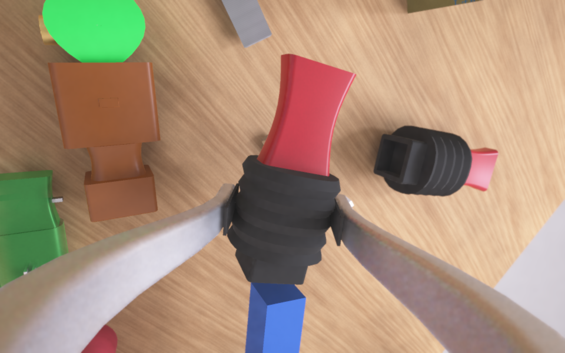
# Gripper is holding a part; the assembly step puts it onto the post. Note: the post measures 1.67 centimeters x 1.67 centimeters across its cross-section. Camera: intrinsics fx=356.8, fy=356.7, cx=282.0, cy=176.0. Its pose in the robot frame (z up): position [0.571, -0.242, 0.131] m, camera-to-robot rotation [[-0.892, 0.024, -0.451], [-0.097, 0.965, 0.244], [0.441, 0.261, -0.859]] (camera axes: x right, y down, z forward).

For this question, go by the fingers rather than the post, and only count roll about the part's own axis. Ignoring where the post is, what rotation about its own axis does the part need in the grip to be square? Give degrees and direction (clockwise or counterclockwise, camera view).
20° clockwise
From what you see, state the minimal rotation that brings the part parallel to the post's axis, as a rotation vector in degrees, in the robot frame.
[0, 0, 9]
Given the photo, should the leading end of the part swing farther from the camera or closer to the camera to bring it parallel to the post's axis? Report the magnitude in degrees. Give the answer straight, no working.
4° farther
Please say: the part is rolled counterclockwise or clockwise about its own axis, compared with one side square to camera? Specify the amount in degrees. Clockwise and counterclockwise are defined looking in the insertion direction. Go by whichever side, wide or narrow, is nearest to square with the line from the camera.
24° counterclockwise
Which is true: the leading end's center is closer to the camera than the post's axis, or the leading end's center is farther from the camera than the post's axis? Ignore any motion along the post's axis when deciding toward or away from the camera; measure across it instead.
Closer
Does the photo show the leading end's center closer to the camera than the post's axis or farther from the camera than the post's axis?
Closer
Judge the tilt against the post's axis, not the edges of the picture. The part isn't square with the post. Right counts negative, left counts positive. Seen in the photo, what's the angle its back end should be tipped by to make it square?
8°
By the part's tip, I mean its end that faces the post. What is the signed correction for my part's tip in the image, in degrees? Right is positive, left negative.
8°
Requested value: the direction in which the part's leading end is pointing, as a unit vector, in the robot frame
[0.16, 0.99, 0.00]
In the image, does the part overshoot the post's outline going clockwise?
Yes.
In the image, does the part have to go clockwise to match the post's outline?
No.
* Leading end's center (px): (267, 269)
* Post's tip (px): (277, 289)
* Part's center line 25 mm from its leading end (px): (283, 208)
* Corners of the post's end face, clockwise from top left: (250, 282), (286, 276), (306, 297), (267, 305)
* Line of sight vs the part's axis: 65°
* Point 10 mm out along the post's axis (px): (280, 267)
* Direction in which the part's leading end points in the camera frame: [-0.24, 0.96, 0.17]
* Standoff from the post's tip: 10.6 mm
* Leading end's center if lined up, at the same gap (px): (280, 265)
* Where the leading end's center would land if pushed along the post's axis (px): (265, 293)
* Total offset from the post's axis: 6.0 mm
